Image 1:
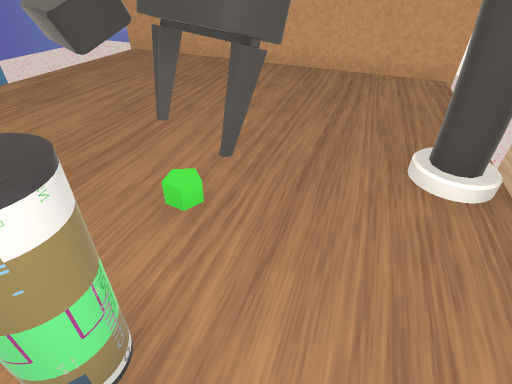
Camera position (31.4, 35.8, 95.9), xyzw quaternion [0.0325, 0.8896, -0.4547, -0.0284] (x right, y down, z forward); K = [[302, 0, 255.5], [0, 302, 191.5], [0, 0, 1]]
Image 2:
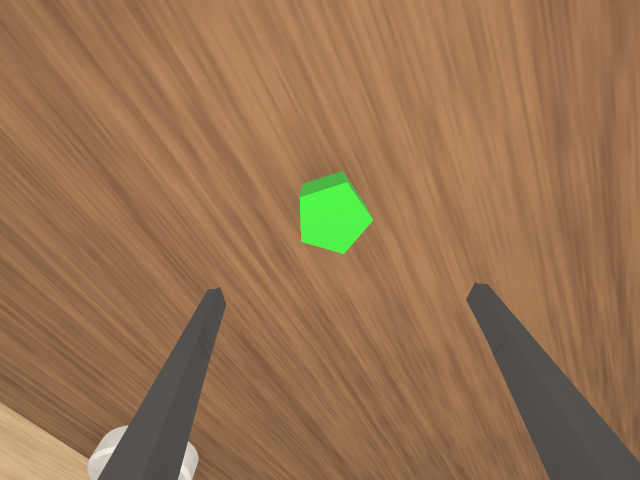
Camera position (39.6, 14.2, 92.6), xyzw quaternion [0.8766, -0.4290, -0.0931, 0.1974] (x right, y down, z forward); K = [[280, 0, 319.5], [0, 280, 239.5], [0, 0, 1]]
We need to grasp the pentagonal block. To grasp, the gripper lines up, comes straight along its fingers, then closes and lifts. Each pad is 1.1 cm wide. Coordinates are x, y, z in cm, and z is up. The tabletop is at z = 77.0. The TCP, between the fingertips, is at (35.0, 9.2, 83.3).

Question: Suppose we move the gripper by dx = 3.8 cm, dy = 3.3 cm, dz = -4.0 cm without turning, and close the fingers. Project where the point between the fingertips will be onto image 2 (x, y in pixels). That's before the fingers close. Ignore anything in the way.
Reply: (336, 149)

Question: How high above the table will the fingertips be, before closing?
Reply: 2.4 cm

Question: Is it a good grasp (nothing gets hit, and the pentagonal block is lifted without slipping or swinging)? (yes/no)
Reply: no

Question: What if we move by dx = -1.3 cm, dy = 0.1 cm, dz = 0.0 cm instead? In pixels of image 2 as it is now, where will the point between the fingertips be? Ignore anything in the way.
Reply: (325, 312)

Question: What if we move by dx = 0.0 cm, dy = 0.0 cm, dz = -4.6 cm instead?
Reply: (339, 243)

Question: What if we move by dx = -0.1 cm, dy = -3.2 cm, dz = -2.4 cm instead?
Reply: (388, 298)

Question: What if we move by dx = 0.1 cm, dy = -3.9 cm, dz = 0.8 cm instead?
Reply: (422, 351)
